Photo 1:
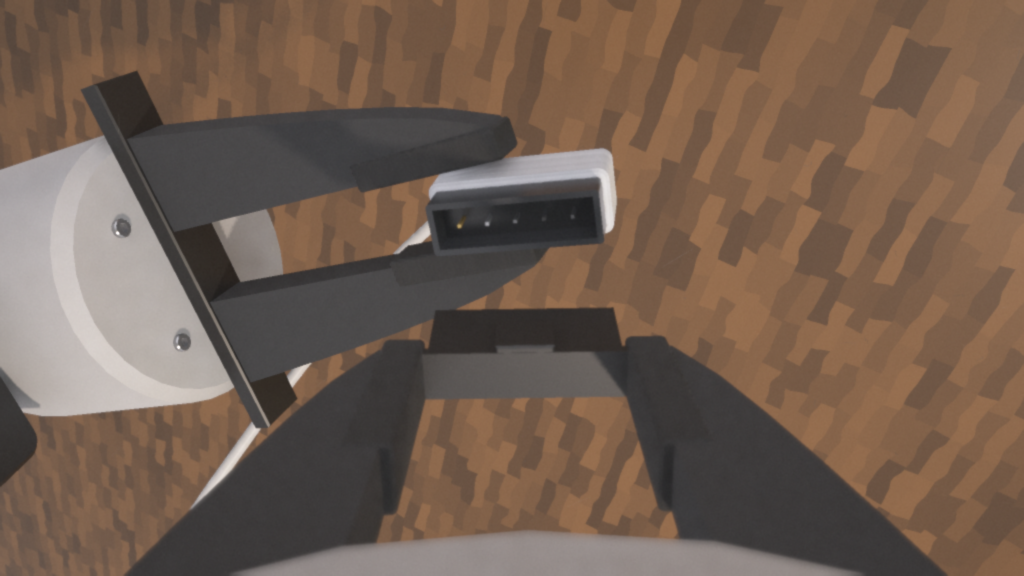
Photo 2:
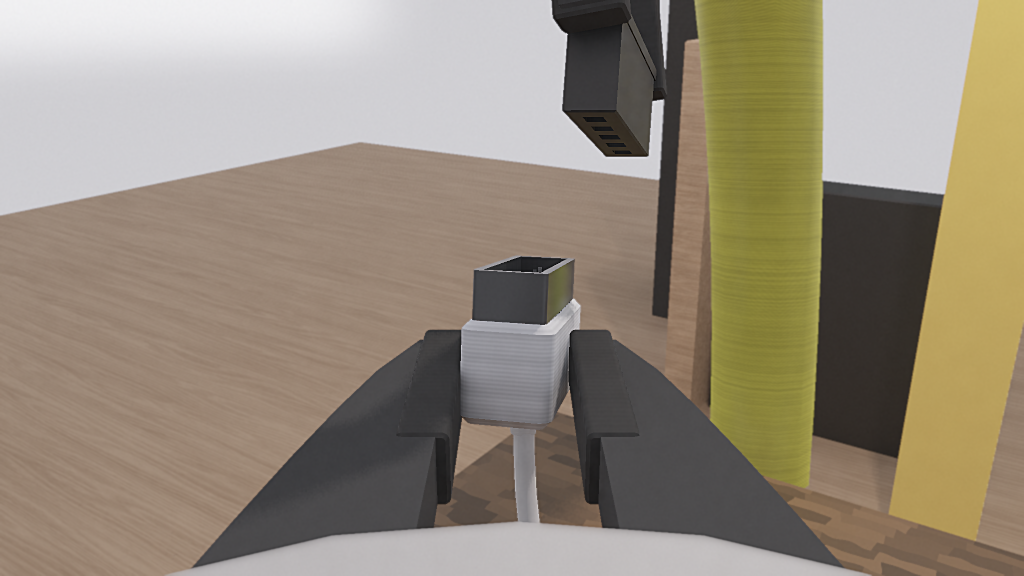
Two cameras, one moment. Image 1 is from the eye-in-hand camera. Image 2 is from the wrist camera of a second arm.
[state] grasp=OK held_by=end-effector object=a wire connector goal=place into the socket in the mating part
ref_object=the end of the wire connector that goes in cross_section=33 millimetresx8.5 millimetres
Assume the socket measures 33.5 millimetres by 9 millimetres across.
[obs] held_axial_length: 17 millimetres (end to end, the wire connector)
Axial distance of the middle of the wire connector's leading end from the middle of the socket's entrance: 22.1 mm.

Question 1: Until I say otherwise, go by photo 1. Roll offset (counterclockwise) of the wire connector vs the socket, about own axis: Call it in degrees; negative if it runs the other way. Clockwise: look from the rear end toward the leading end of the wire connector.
-7
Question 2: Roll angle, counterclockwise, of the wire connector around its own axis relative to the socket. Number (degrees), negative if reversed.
-7
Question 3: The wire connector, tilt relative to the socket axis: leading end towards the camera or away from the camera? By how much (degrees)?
3 degrees away
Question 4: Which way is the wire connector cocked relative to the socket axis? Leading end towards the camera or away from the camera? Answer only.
Away
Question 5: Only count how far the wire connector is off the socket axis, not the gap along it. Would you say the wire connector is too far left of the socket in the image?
No
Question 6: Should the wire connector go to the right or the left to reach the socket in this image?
The left
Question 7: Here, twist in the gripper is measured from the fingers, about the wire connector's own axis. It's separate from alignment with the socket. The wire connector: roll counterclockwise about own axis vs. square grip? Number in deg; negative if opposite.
0
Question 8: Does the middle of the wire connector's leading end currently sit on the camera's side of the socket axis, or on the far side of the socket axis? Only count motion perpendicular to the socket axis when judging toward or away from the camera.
Far side
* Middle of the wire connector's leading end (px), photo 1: (524, 327)
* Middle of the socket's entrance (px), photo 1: (514, 224)
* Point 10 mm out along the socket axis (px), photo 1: (506, 243)
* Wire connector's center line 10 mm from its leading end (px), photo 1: (525, 355)
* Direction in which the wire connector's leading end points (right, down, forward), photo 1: [0.00, -0.44, 0.90]
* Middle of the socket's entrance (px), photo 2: (529, 263)
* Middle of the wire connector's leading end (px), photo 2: (609, 137)
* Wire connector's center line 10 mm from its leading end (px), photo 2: (613, 79)
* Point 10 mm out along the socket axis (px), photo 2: (532, 205)
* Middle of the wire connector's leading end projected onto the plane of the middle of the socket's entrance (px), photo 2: (603, 265)
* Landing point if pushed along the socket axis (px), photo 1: (539, 276)
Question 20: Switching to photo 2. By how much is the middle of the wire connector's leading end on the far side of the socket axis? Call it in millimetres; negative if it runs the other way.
2.1
